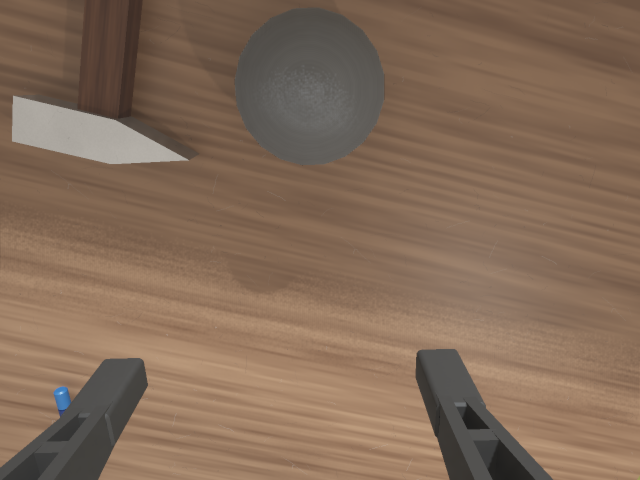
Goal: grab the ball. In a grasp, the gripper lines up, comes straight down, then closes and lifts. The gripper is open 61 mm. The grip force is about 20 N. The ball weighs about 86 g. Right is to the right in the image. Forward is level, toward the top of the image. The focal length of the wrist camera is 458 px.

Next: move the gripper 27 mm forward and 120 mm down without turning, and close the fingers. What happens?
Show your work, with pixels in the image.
Open fingertips: [231, 164] and [364, 159]
Their height above the table: 34 mm
Way in: clear.
The fingers overlap it by 13 mm from their tips.
They only catch its edge, so the first finger pushes it aside.
Answer: A finger catches its edge, and pushes it aside.

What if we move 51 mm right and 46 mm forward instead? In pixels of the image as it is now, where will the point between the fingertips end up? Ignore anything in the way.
[537, 165]

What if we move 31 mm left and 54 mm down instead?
[200, 274]

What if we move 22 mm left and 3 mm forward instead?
[182, 356]

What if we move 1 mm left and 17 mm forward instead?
[274, 301]
